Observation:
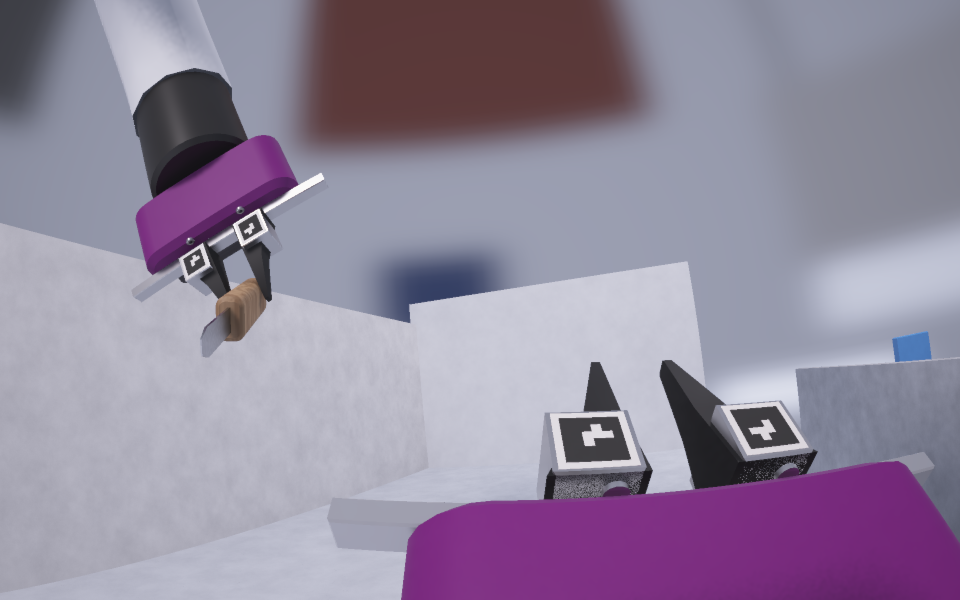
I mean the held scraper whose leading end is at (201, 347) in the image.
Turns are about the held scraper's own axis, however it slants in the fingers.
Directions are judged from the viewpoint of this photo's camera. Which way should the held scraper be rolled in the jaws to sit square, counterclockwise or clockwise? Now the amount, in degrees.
Counterclockwise, 31°
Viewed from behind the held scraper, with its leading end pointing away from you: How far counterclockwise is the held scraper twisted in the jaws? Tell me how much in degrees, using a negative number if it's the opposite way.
31
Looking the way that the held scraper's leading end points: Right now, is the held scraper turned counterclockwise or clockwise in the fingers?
Counterclockwise
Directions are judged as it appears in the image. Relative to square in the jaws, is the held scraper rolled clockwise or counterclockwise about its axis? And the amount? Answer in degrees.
Clockwise, 31°
